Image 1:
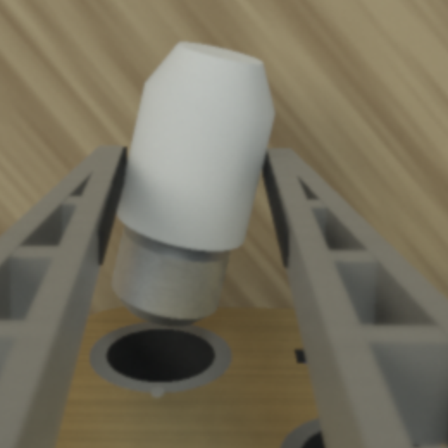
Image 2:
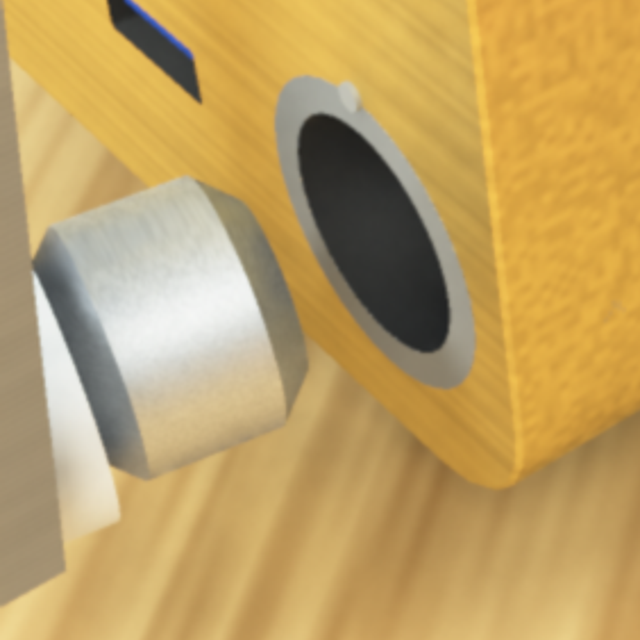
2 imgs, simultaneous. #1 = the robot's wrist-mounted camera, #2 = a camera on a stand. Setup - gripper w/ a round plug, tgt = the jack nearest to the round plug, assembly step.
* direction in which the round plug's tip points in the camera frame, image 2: [0.87, -0.34, 0.36]
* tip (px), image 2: [271, 287]
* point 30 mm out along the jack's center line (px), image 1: [162, 171]
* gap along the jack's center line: 8 mm
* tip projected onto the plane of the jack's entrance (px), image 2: [372, 233]
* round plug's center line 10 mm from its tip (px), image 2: [120, 345]
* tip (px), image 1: [161, 308]
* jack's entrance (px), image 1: [160, 354]
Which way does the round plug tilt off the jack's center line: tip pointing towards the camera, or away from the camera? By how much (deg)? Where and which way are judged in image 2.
towards, 10°
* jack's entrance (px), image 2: [372, 233]
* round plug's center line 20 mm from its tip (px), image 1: [189, 187]
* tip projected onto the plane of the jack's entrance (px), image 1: [160, 354]
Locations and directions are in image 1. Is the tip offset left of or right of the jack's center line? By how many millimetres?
0 mm
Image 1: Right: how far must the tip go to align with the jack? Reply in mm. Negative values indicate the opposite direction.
0
